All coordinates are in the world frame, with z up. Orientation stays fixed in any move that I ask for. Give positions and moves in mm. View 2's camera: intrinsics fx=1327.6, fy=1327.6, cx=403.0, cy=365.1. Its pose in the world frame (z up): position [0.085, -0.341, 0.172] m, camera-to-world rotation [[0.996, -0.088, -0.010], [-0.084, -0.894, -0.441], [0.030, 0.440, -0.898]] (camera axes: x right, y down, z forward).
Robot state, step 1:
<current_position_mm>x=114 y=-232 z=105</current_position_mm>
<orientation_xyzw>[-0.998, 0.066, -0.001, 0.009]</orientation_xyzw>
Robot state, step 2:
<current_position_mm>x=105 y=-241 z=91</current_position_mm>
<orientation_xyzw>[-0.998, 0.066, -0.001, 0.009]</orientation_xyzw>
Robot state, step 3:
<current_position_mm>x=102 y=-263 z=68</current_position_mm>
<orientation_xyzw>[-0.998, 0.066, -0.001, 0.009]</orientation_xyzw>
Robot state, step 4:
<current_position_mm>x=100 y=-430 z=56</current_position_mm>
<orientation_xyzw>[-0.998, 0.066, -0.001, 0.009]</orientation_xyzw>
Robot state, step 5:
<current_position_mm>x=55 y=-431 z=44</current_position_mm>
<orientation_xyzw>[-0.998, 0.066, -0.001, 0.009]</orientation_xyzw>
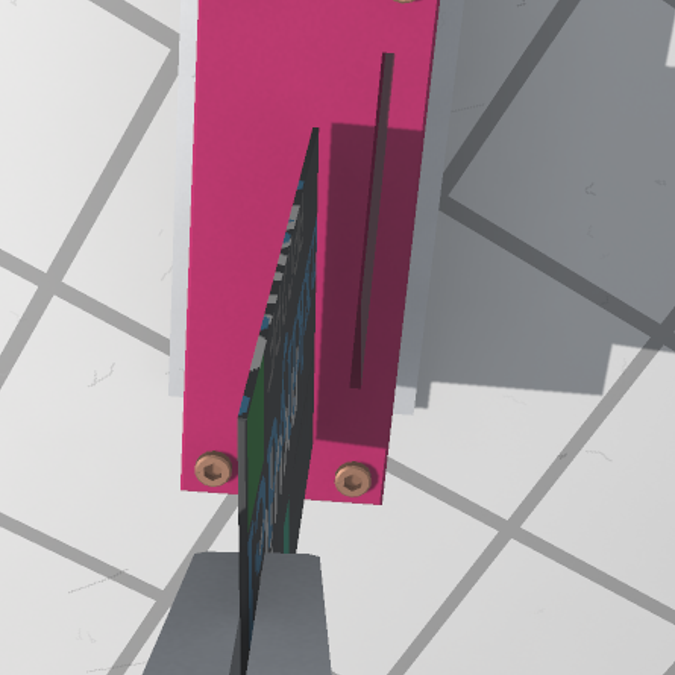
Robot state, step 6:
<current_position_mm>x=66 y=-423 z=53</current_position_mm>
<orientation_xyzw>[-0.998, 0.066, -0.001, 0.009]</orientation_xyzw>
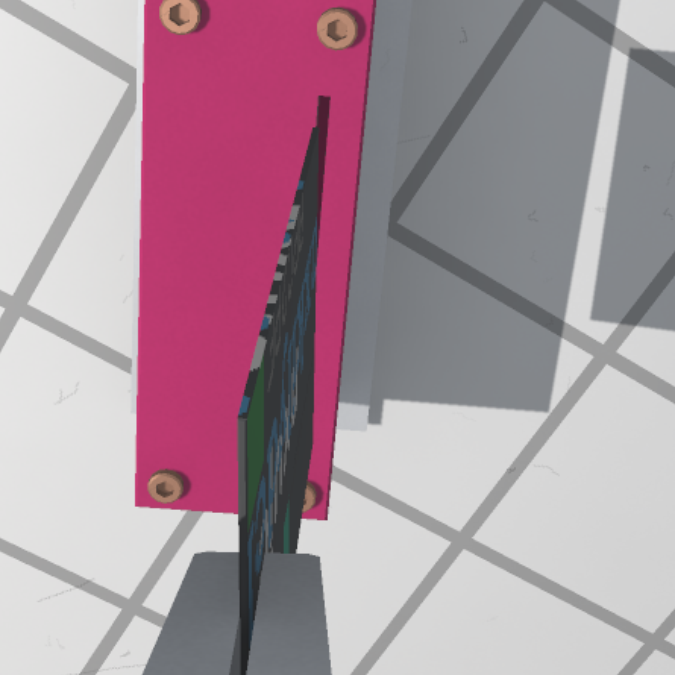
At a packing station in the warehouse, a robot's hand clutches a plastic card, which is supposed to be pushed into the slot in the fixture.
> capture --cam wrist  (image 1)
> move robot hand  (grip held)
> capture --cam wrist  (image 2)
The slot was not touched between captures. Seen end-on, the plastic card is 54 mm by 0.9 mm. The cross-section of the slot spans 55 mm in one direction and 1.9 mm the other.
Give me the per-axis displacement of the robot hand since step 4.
x=-34 y=7 z=-3

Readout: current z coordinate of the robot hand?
53

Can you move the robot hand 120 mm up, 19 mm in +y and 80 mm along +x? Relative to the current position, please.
x=80 y=19 z=120
